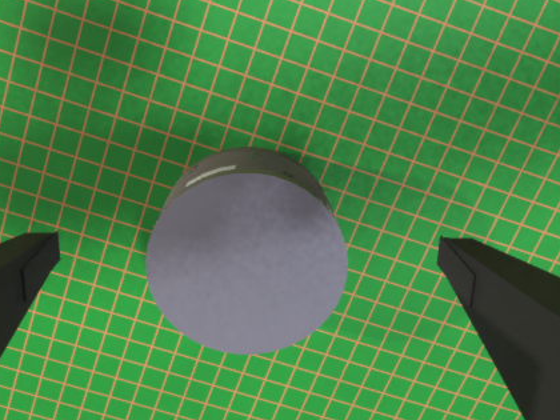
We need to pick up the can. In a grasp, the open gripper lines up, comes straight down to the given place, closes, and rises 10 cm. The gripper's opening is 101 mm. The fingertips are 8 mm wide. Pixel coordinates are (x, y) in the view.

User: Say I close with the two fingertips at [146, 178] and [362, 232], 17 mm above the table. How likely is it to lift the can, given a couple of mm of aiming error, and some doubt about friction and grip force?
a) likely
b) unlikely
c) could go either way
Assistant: a
